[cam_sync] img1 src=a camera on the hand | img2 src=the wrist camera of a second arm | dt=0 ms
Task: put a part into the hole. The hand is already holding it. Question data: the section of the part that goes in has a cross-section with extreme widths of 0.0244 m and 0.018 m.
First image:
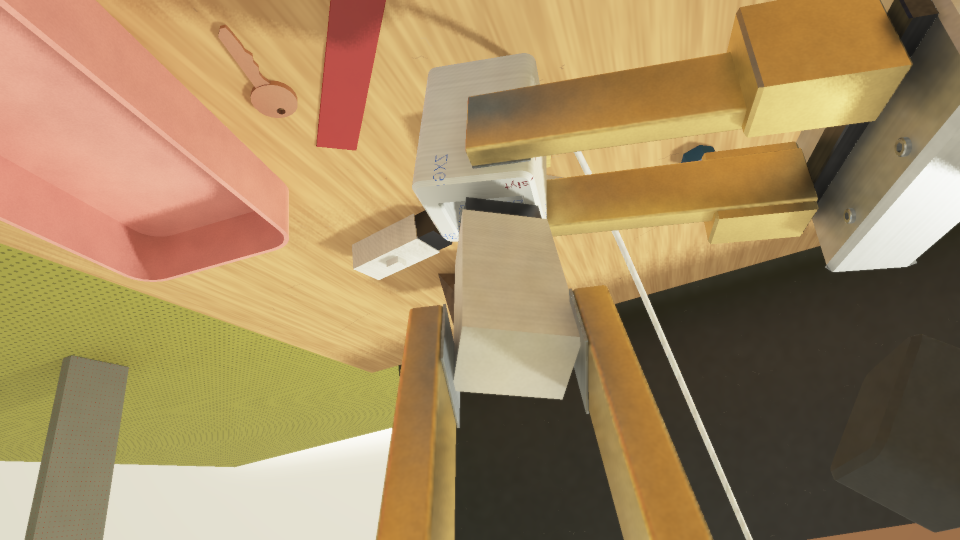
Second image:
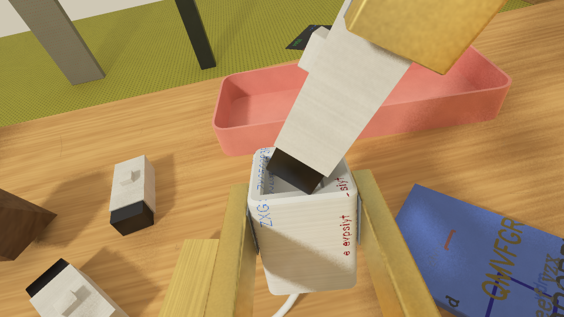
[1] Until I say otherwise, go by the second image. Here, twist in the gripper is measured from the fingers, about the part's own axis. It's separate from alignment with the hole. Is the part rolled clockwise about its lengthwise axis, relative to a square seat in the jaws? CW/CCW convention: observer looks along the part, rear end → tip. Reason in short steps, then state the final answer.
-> Across its tip, its midline runs from (278, 152) to (317, 175)
Square in the fingers, that would run from (277, 156) to (318, 171)
So it's rolled about 16° clockwise
Answer: yes
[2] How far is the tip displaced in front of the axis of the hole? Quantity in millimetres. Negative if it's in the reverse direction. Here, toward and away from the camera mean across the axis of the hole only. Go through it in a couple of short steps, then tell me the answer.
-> The second image: tip at (297, 164), hole at (290, 168)
The first image: tip at (497, 223), hole at (487, 217)
Let g be the gap along the axis, d the offset away from the second image's camera, and s the offset to the right in the second image
s ≈ 3.1 mm
In the second image it looks 1.4 mm out along the axis: 0.84 g + 0.55 d - 0.01 s = 1.4
In the first image it looks 3.6 mm across the axis (right is positive): -0.96 d - 0.28 s = 3.6
Solving: g = 4.8 mm, d = -4.7 mm
Answer: 4.7
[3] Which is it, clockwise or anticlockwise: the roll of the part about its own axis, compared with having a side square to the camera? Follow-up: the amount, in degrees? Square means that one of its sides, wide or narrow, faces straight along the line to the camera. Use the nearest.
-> 1° anticlockwise
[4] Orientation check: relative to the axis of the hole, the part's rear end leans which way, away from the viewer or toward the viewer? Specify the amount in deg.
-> 14° toward
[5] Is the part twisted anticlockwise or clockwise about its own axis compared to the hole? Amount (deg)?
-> 22° clockwise
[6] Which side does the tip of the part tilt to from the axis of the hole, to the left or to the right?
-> left
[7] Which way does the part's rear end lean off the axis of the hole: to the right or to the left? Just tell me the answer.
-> right
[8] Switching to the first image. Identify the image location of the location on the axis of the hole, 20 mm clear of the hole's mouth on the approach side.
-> (484, 268)
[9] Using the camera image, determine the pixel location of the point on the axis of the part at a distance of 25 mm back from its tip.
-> (502, 262)
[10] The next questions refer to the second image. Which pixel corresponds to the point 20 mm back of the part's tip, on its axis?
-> (321, 124)
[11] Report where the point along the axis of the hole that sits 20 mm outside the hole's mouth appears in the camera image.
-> (284, 123)
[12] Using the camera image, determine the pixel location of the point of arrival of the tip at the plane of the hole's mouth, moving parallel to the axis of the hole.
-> (299, 174)
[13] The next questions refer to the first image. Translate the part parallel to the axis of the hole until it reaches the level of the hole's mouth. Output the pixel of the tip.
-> (498, 211)
